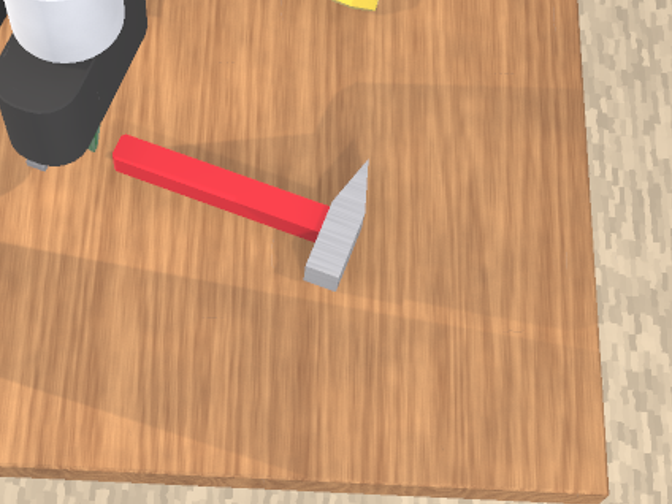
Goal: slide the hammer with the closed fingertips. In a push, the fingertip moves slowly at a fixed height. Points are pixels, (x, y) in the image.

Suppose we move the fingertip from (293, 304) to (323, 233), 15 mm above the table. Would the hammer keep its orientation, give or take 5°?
Yes
